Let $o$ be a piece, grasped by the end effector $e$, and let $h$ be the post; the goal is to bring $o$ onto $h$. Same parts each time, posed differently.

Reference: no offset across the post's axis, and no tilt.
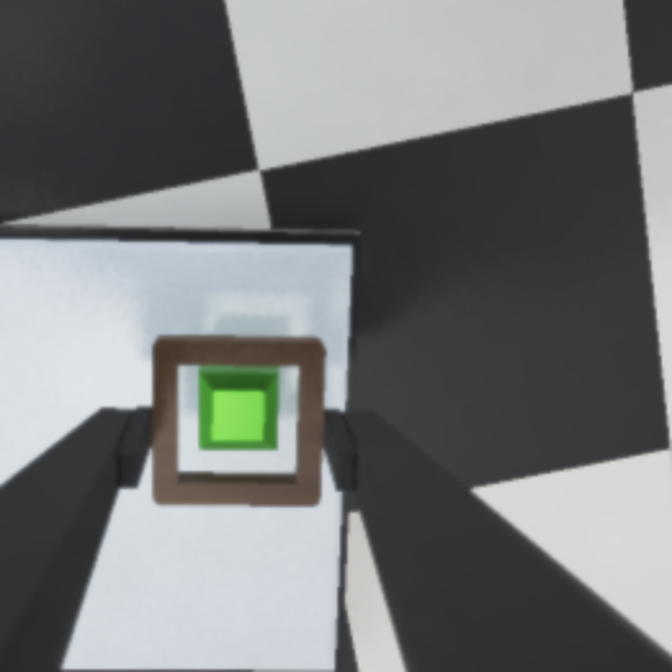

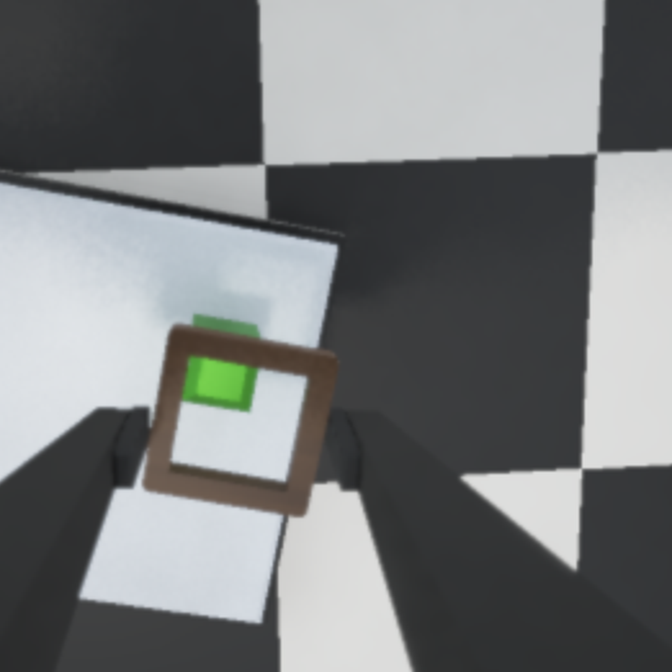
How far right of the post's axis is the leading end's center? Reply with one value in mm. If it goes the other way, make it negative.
1.8
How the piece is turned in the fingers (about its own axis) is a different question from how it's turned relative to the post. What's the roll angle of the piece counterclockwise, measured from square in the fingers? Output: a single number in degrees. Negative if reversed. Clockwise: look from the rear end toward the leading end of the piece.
-10
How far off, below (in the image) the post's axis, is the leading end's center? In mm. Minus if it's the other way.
1.3

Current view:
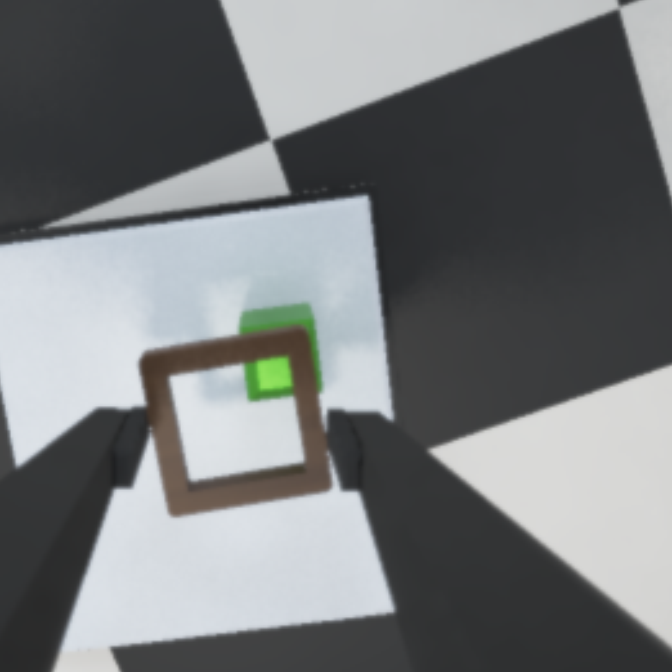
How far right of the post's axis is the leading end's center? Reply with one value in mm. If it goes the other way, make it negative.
-5.6
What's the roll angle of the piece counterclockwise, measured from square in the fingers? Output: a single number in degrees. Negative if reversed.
11
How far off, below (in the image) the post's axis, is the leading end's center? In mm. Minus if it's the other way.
5.3

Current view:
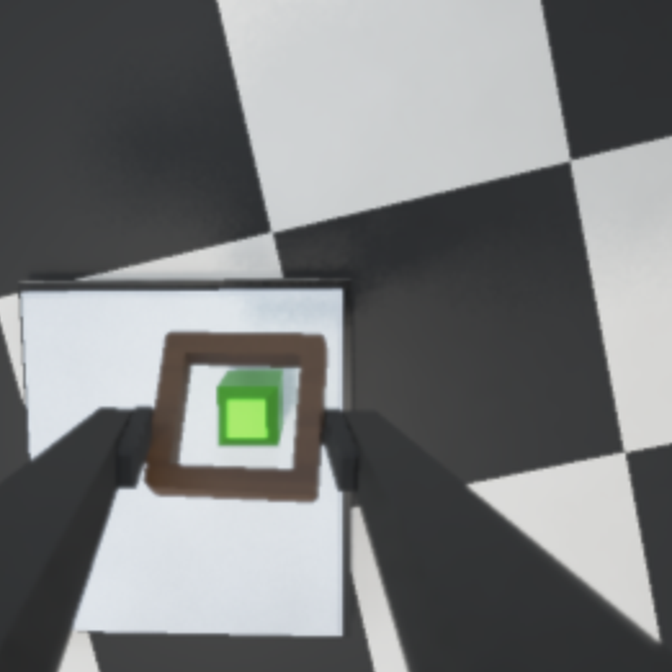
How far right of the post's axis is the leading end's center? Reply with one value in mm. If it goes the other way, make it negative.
2.7
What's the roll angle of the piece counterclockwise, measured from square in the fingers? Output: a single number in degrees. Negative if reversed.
-5
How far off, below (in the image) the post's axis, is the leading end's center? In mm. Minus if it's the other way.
-7.7

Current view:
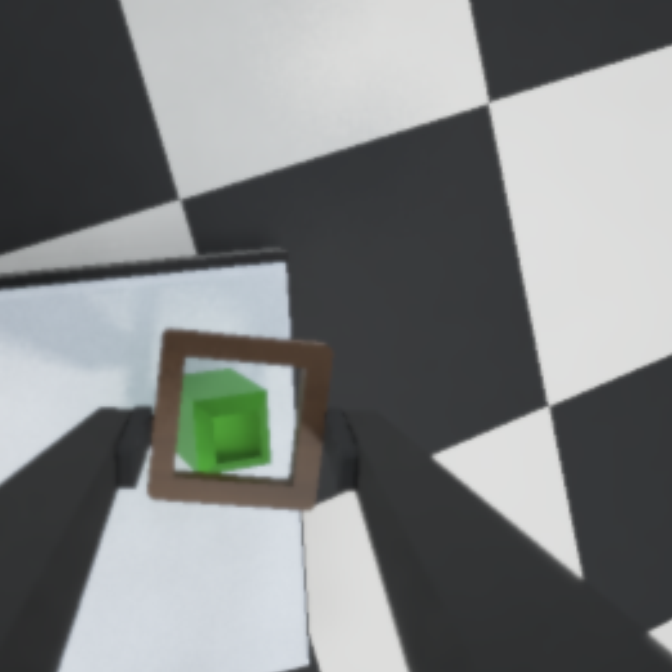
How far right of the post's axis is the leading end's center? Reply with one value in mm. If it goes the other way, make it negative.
-1.1
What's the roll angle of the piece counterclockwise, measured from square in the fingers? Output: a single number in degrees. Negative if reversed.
-5
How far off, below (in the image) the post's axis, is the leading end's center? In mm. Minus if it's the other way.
-3.6
